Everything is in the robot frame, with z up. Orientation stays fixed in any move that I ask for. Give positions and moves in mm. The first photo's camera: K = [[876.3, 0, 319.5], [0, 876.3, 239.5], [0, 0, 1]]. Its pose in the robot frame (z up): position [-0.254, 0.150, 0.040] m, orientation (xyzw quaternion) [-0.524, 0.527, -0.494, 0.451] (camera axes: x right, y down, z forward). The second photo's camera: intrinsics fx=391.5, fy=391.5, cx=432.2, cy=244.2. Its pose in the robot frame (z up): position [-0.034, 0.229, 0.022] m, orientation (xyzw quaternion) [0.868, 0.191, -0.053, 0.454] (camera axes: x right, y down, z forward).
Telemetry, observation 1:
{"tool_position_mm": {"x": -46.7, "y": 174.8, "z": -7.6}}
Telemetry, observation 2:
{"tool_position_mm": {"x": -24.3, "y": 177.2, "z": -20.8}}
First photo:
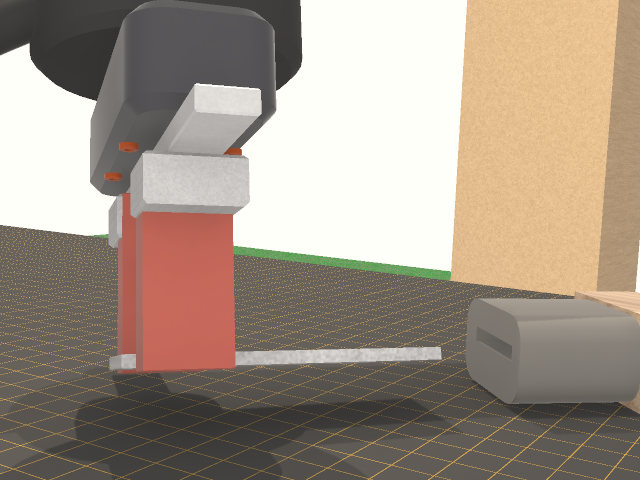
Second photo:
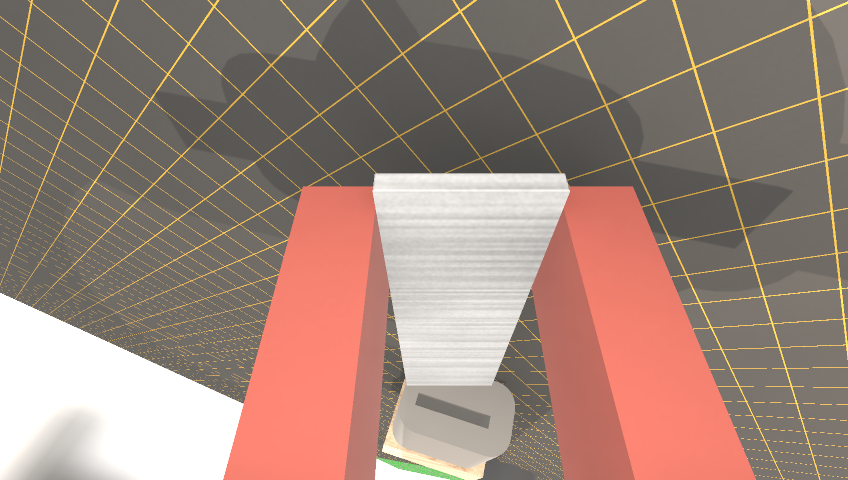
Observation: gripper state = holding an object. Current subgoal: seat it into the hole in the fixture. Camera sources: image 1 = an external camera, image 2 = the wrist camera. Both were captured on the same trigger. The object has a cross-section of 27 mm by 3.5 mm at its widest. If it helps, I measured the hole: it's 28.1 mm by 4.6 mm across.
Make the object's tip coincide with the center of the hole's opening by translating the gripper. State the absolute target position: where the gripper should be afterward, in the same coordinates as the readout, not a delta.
{"x": -13.8, "y": 153.0, "z": -18.9}
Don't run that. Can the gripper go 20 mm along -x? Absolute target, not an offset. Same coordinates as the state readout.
{"x": -44.3, "y": 177.2, "z": -20.8}
